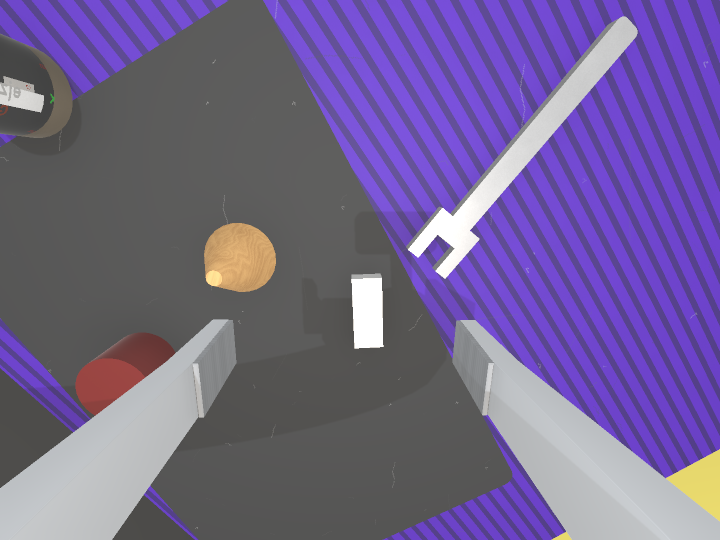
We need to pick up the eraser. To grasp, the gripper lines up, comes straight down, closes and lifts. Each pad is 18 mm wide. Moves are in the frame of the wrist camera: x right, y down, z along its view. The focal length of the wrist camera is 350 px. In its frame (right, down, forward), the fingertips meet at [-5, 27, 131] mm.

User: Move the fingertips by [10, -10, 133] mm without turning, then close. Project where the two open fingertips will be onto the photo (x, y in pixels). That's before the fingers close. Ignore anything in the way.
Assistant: [311, 291] and [420, 292]

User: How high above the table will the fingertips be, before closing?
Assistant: 5 mm

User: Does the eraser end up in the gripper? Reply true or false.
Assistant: true

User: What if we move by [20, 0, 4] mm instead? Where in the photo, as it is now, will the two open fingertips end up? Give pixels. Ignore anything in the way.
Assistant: [289, 339] and [501, 339]

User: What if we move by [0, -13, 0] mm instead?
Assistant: [235, 305] and [454, 306]

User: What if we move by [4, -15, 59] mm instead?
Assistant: [281, 291] and [432, 291]

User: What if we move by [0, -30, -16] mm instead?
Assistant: [217, 258] and [466, 260]
